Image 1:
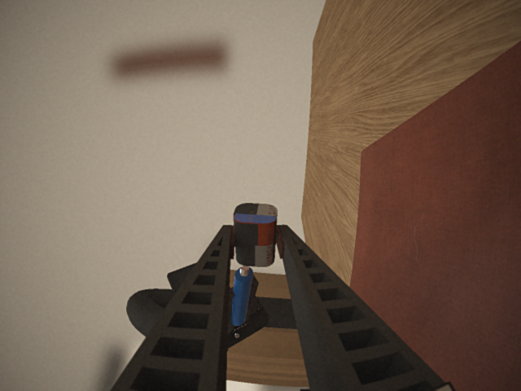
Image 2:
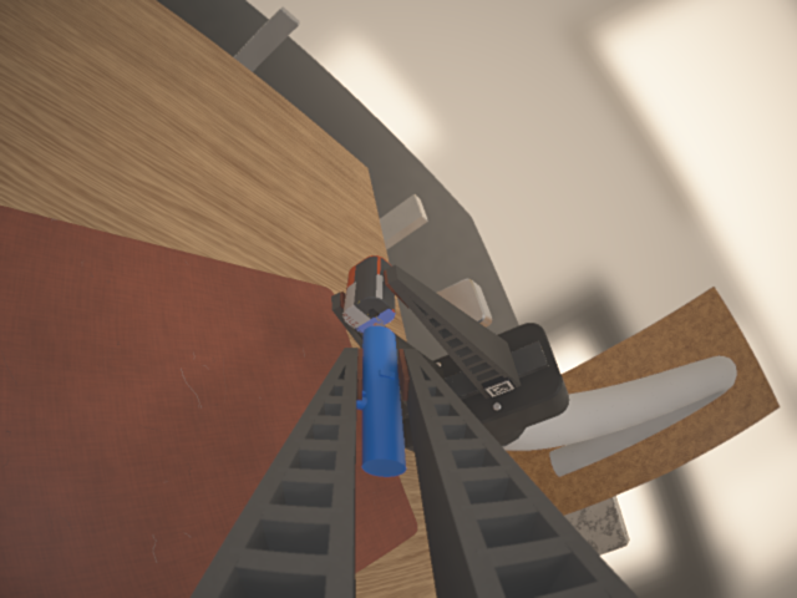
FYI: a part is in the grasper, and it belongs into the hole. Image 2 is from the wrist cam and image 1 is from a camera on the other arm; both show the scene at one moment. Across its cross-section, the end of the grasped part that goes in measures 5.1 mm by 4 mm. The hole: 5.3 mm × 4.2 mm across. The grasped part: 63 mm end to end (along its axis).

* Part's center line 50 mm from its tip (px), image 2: (382, 432)
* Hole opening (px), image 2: (373, 313)
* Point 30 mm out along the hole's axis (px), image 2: (371, 371)
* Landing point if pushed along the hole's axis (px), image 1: (244, 254)
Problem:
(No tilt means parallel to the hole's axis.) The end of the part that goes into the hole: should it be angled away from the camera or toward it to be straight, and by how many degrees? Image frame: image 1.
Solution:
Away from the camera, 5°
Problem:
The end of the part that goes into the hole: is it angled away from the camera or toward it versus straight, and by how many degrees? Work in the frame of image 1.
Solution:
Toward the camera, 5°
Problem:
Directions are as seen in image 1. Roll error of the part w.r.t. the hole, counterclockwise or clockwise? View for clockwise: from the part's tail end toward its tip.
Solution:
Counterclockwise
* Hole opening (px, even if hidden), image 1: (250, 255)
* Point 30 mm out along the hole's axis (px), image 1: (251, 290)
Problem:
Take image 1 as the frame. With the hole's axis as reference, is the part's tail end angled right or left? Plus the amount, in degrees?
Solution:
Left, 6°
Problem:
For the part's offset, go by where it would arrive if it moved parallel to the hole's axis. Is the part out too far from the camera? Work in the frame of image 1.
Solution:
Yes
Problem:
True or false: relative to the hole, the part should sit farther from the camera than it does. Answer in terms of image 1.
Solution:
False
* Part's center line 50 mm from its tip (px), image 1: (239, 311)
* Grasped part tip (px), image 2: (378, 326)
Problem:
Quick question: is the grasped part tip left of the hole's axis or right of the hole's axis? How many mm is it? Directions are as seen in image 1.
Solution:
Left, 3.4 mm
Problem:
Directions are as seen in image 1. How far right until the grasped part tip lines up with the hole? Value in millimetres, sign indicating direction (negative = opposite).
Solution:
3.4
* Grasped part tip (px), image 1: (244, 267)
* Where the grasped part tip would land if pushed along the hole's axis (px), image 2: (379, 308)
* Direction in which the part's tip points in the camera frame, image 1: [0.12, -0.83, -0.55]
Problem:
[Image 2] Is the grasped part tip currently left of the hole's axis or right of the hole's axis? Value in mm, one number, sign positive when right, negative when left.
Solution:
2.2
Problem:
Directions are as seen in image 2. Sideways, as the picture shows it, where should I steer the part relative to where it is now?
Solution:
Further left
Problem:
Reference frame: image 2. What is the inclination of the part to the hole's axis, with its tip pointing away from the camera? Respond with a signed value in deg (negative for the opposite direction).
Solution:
8
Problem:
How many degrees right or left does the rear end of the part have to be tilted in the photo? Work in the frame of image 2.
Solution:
2° left.
